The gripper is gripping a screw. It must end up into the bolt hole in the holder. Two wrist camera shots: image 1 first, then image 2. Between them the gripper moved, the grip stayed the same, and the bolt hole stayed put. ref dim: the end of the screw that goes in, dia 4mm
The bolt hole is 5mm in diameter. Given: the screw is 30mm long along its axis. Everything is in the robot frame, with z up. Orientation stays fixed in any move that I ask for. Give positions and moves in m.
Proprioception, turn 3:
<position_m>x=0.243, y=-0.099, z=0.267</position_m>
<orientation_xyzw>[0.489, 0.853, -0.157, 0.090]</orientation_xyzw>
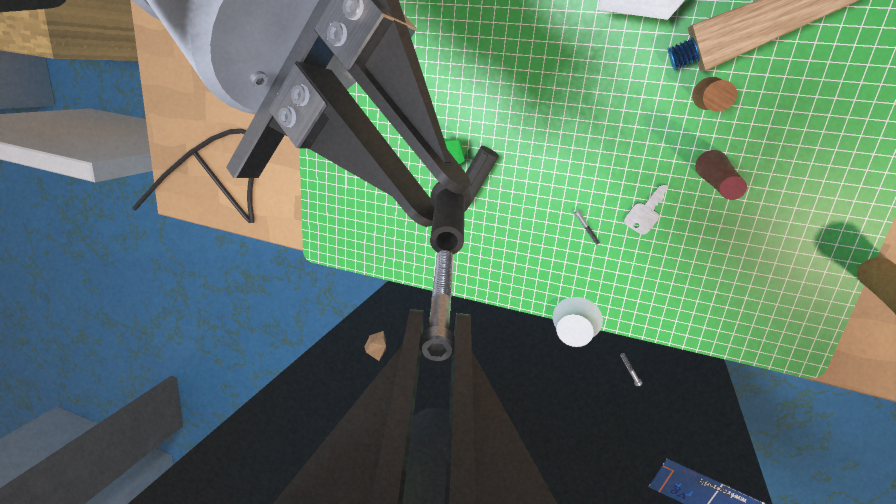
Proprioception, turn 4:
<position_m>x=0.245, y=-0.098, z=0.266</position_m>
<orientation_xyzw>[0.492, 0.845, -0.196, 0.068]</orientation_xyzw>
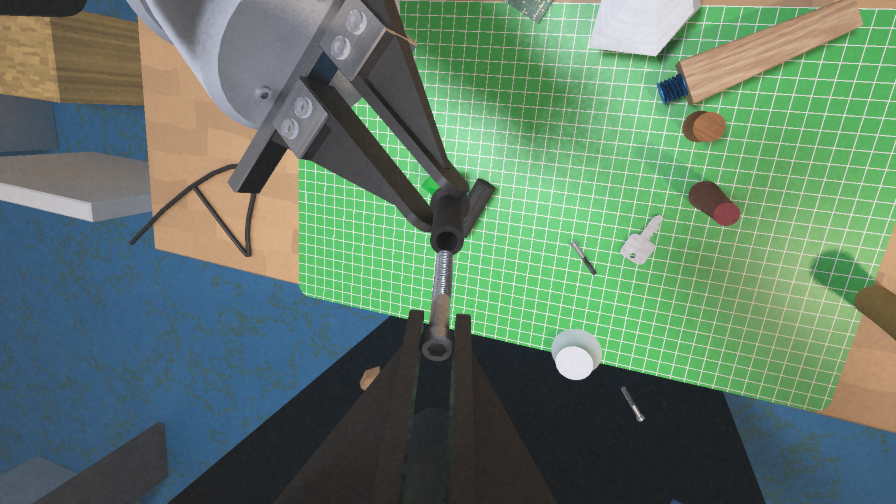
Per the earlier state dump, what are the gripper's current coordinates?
x=0.245, y=-0.098, z=0.266
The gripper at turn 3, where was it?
x=0.243, y=-0.099, z=0.267
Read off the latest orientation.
[0.492, 0.845, -0.196, 0.068]
